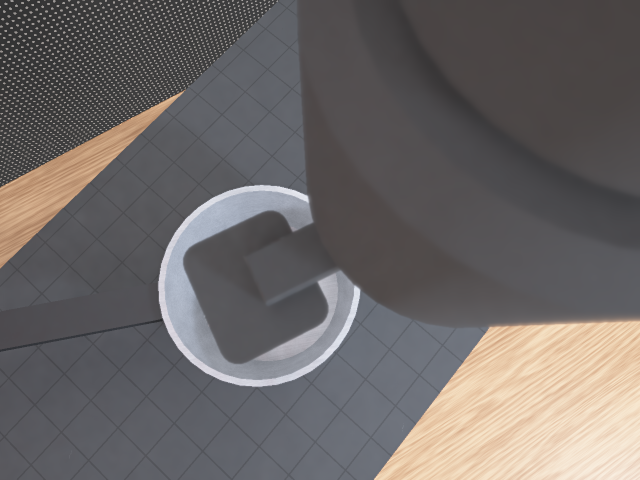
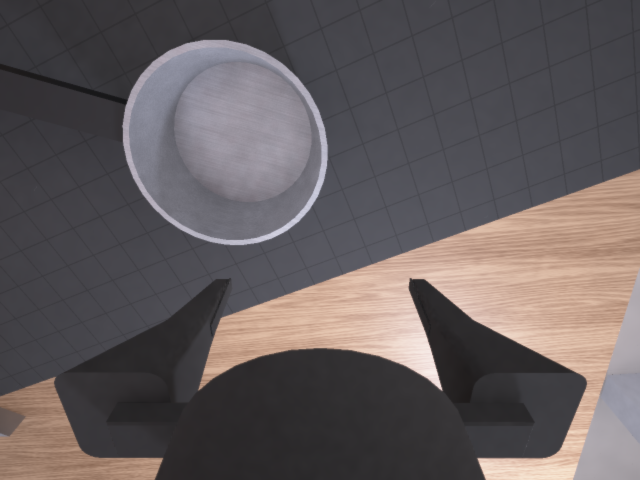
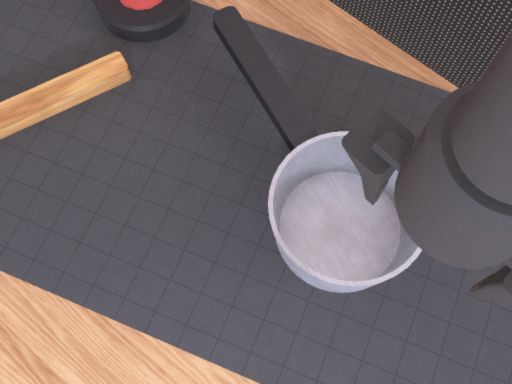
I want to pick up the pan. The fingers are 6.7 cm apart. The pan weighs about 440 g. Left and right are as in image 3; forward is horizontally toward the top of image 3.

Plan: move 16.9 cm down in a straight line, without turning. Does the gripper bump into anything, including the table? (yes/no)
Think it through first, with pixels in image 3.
Path of the gripper's tip: [421, 244] to [365, 302]
Height above the table: 15.7 cm to -1.2 cm
After 15.4 cm, a finger hits the pan at [334, 270].
Answer: yes
